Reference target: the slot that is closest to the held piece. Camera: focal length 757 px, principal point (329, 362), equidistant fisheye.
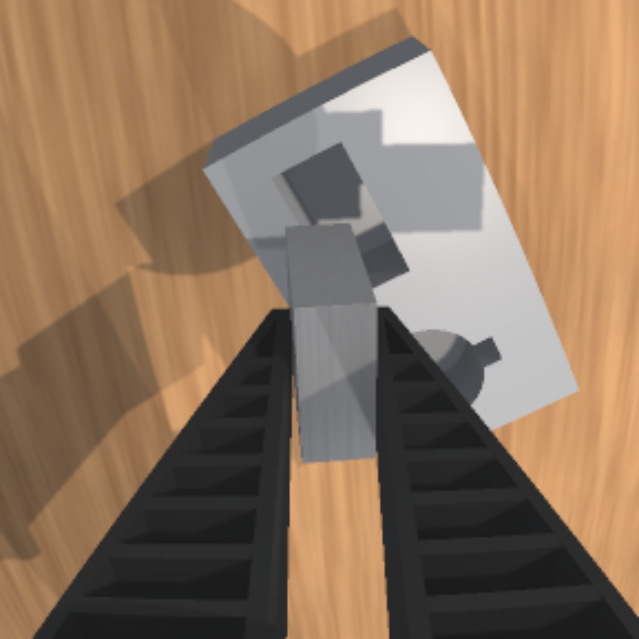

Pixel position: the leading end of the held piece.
(319, 292)

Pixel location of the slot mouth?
(342, 225)

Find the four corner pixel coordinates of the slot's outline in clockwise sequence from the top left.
(271, 178), (341, 141), (410, 270), (344, 302)

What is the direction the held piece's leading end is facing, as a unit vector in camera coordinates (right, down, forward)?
[-0.09, -0.50, 0.86]

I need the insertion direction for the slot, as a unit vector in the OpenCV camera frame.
[-0.04, -0.52, 0.85]

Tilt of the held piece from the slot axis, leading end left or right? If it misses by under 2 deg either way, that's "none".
Left

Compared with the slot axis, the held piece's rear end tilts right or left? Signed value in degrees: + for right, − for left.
2.7

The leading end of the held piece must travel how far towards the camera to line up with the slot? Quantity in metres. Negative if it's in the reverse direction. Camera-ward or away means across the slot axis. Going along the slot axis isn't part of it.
0.0124

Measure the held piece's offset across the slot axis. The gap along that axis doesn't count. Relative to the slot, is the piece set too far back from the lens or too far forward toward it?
Too far back from the lens, 12.4 mm.

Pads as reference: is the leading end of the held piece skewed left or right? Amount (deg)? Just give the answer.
Left, 4.5 deg

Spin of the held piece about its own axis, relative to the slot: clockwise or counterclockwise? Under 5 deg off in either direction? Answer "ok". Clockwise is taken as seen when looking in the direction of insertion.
Clockwise
